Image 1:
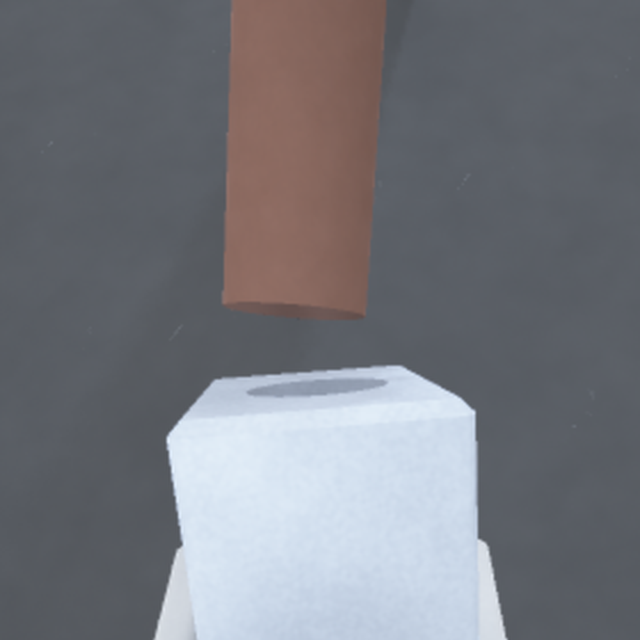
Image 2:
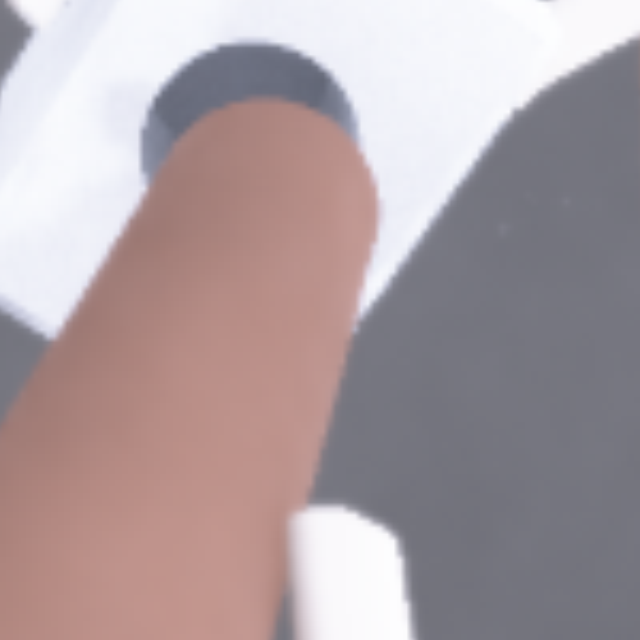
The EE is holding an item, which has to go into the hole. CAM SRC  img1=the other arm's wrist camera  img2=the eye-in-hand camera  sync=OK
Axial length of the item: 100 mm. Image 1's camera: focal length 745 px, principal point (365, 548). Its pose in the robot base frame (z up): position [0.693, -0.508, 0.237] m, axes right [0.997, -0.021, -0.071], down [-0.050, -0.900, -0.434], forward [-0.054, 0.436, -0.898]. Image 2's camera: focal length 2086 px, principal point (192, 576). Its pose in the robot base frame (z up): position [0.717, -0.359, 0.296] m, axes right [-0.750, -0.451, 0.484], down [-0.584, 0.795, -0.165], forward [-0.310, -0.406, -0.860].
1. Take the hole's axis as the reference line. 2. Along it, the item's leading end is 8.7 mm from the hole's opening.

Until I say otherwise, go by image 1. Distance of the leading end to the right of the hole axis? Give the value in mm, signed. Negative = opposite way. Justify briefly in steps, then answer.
Leading end at (295, 311), hole at (317, 386)
Gap along the axis ≈ 8.7 mm
Pushed straight in, it lands at (301, 387)
Its miss has a component of 15.4 px to the left
Scale that way ≈ 8.36 px/mm
Offset = 15.4 / 8.36 = 1.8 mm
=> -1.8

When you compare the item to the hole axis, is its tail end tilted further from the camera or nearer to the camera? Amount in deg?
6° further

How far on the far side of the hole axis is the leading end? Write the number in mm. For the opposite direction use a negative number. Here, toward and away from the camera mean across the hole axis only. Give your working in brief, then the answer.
Image 1: leading end at (295, 311), hole at (317, 386)
Image 2: leading end at (267, 211), hole at (250, 152)
Let g be the gap along the axis, d the offset away from image 1's camera, and s the offset to the right in image 1
s ≈ -1.8 mm
In image 1 it looks 8.7 mm out along the axis: 0.99 g + 0.11 d = 8.7
In image 2 it looks 0.5 mm across the axis (right is positive): -0.7 d - 0.71 s = 0.5
Solving: g = 8.7 mm, d = 1.1 mm
=> 1.1

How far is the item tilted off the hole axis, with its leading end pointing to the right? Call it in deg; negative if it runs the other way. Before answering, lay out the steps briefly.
Leading end at (295, 311)
20 mm back along its center line: (304, 124)
If it were straight, that would be at (277, 118)
The difference has a component of 26.1 px to the right
At about 9.13 px/mm, that's 26.1 / 9.13 = 2.9 mm
Its tail end leans asin(2.9 / 20) = 8° that way, so its leading end points to the left
=> -8
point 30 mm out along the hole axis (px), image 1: (293, 100)
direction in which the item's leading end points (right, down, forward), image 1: [-0.07, 0.98, 0.21]
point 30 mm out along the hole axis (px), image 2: (271, 279)
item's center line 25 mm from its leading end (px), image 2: (216, 329)
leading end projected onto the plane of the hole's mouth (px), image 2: (261, 178)
